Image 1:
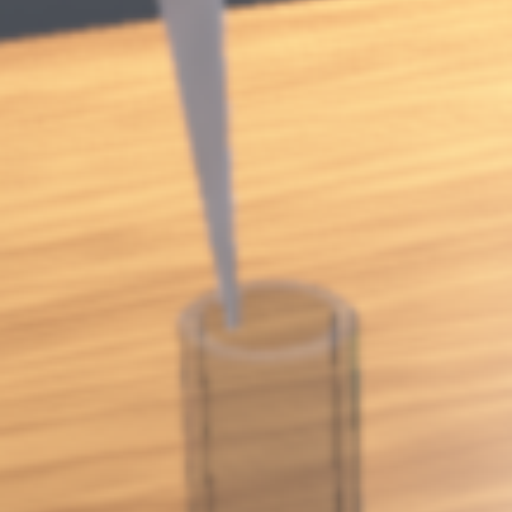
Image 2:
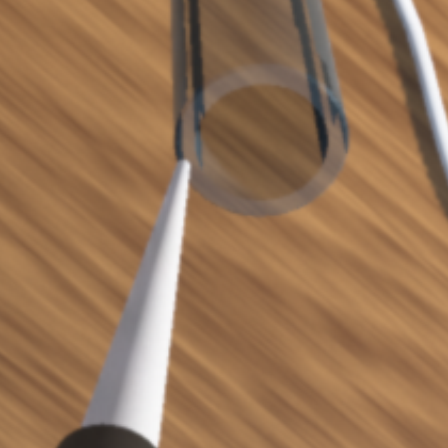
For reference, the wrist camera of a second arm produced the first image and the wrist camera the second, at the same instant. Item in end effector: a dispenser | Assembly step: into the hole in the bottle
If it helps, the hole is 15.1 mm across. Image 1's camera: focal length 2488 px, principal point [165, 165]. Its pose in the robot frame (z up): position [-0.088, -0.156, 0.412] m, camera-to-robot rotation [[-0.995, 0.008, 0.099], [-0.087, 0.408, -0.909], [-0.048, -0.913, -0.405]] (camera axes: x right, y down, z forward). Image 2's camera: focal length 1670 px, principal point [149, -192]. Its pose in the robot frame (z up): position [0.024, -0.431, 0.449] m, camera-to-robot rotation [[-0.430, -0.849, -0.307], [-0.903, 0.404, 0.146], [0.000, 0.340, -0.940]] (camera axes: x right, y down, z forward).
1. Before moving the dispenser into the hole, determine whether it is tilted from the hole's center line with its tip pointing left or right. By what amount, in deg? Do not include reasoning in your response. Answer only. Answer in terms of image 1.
Right, 4°

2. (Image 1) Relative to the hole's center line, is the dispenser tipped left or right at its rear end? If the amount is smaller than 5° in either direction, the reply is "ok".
ok

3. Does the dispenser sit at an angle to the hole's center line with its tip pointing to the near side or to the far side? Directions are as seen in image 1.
Far side

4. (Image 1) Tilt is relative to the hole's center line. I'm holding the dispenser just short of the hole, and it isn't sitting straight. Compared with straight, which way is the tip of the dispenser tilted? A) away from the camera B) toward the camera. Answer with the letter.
A

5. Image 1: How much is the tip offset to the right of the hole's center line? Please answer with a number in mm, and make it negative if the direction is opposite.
-3.8

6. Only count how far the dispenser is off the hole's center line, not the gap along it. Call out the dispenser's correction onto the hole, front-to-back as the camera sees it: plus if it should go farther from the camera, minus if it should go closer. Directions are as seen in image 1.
+8.2 mm

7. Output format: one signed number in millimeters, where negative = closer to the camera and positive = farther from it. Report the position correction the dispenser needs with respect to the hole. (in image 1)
8.2
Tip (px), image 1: [233, 326]
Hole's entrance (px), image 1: [267, 318]
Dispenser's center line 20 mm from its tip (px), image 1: [213, 167]
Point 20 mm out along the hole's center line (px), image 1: [261, 152]
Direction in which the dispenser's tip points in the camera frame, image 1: [0.12, 0.85, 0.52]
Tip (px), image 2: [183, 165]
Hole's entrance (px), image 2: [261, 143]
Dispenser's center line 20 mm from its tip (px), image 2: [158, 272]
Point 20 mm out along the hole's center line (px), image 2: [274, 246]
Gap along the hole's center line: 3.4 mm
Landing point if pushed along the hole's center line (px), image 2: [182, 148]
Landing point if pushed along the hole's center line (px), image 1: [234, 354]

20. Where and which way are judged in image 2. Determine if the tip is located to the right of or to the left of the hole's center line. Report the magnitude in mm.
Left, 9.0 mm

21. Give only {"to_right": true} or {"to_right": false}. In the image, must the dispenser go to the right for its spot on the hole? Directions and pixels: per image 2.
{"to_right": true}
